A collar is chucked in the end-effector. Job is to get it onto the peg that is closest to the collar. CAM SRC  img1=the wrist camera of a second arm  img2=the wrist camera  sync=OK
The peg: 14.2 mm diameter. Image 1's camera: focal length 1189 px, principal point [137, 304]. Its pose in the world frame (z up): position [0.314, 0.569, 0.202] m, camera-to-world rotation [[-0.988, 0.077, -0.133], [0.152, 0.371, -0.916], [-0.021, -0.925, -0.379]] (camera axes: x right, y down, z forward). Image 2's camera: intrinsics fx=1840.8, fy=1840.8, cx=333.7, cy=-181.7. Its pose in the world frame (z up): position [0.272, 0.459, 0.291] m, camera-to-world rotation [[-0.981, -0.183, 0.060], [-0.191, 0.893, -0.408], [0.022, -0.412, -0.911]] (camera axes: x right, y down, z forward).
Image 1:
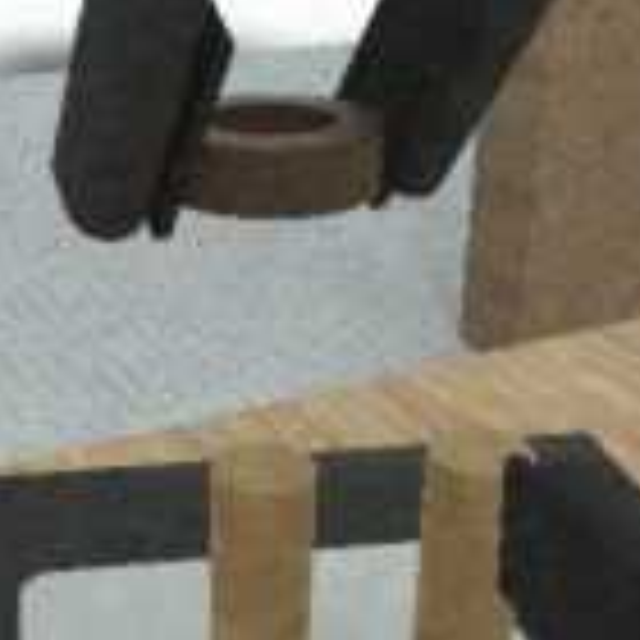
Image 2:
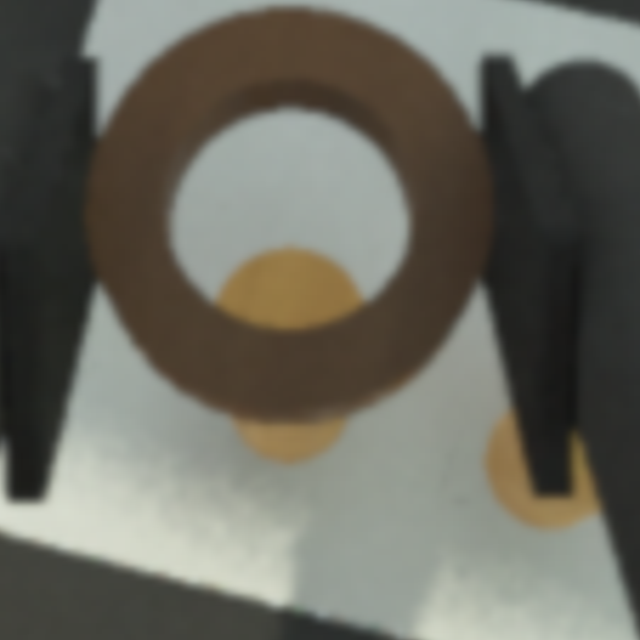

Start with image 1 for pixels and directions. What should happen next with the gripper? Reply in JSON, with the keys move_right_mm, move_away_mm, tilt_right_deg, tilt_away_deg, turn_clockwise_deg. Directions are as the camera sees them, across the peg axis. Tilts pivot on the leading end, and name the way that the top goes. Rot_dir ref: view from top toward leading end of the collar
{"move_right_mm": 0.3, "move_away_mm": -0.8, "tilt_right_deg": 0, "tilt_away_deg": 0, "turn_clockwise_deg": 0}
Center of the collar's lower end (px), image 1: [267, 185]
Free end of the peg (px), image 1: [264, 466]
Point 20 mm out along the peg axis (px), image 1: [267, 331]
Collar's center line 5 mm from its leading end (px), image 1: [268, 146]
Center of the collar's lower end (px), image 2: [290, 226]
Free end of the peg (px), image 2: [289, 326]
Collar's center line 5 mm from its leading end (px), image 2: [290, 211]
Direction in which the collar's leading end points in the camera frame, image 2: [-0.02, 0.41, 0.91]
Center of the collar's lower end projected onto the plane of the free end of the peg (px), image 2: [290, 317]
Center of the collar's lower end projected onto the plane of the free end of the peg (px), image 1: [261, 463]
